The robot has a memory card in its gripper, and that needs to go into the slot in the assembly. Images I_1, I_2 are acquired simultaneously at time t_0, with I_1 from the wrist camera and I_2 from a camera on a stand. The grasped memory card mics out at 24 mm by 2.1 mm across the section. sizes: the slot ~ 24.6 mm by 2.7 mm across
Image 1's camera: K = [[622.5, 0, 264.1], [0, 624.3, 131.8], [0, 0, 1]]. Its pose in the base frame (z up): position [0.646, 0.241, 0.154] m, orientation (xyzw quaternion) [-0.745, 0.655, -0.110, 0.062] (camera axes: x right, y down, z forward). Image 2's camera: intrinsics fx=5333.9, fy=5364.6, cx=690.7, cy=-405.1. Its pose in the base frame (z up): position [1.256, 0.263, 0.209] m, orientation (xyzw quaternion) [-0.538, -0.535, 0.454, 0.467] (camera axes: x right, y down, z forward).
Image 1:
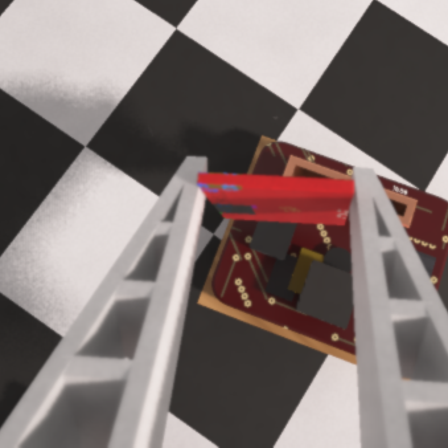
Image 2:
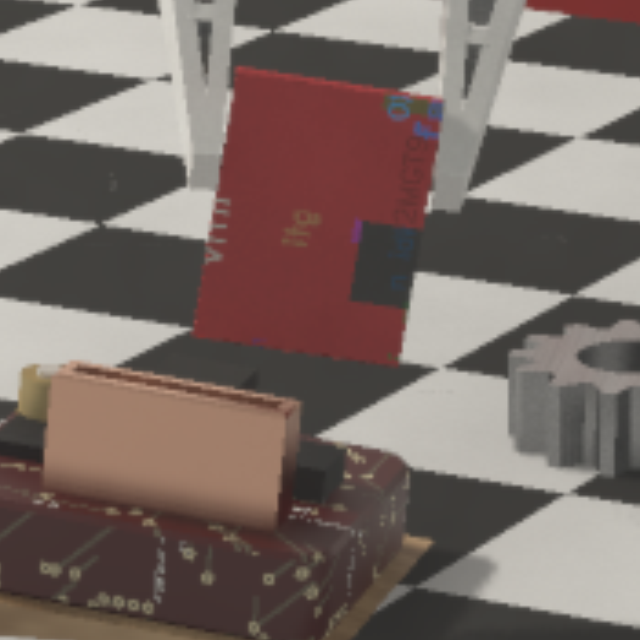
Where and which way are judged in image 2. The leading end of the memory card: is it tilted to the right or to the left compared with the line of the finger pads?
Left
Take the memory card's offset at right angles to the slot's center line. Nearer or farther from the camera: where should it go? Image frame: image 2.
nearer
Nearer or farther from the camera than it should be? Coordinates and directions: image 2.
farther
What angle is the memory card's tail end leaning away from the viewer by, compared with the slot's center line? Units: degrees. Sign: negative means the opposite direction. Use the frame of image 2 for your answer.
-1
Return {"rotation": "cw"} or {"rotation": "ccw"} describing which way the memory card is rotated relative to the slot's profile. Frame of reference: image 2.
{"rotation": "ccw"}
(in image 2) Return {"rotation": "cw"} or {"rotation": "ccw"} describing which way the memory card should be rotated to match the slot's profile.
{"rotation": "cw"}
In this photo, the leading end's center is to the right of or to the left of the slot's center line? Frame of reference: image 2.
Right
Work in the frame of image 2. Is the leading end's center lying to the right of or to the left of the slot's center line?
Right
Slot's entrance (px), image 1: (349, 190)
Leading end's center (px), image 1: (284, 216)
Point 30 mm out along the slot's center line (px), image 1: (371, 157)
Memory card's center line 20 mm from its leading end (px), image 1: (279, 197)
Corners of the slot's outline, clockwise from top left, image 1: (295, 164), (407, 205), (403, 217), (291, 176)
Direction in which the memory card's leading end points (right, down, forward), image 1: [0.08, 0.29, 0.95]
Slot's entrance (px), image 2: (176, 386)
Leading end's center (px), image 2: (295, 349)
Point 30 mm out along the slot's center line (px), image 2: (200, 132)
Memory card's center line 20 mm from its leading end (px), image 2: (323, 184)
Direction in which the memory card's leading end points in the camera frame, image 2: [-0.18, 0.97, 0.19]
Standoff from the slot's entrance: 3 mm
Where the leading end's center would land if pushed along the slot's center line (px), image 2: (293, 376)
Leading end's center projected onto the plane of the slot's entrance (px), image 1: (284, 219)
